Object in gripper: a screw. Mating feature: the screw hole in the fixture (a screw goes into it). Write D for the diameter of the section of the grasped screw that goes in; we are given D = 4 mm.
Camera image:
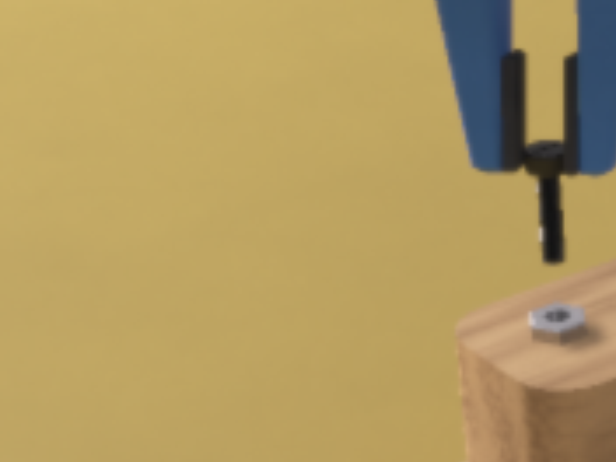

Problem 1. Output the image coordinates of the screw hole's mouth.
(557,315)

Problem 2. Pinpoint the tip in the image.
(554,260)

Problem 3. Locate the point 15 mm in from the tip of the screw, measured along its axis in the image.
(548,176)

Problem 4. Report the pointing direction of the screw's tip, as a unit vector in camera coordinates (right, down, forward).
[0.05, 0.83, 0.55]

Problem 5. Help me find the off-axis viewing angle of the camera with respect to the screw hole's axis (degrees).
62.7 degrees

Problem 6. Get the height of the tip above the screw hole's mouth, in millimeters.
10 mm

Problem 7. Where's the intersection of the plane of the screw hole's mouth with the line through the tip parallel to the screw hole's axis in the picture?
(557,315)

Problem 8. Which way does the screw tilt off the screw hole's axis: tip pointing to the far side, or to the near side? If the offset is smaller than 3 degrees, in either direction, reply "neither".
neither

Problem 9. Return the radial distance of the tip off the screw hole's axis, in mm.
0 mm
